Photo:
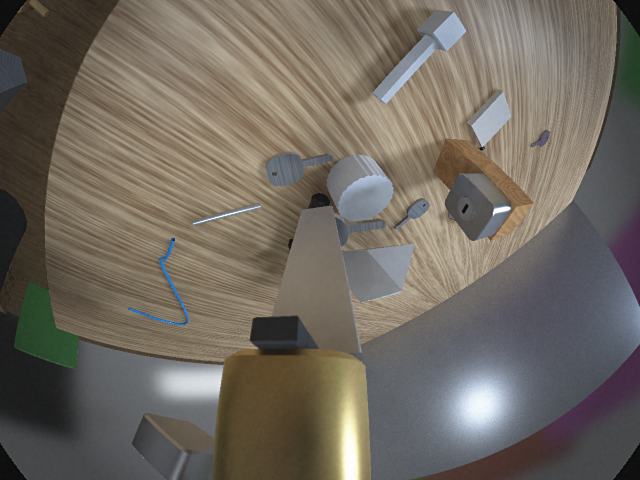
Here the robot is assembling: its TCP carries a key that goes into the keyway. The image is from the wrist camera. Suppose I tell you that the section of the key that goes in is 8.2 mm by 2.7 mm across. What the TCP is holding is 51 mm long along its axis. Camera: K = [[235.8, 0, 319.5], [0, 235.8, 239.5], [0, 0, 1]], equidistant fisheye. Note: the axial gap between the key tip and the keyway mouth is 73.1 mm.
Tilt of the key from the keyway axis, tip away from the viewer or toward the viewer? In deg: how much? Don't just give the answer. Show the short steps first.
If it were straight, the key would be seen about 61° from end-on
It's seen about 83° from end-on
Its rear end leans 83 - 61 = 22° away from the viewer, so its tip points toward the viewer
Final answer: Toward, 22 degrees
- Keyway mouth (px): (465,208)
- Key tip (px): (385,224)
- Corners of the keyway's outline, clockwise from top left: (466,203), (468,206), (463,214), (461,211)
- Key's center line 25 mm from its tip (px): (344,230)
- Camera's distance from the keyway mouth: 18.9 cm
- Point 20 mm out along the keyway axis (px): (447,211)
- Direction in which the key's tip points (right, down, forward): [0.98, -0.13, -0.16]
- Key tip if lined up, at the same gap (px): (384,222)
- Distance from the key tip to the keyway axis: 1.3 mm
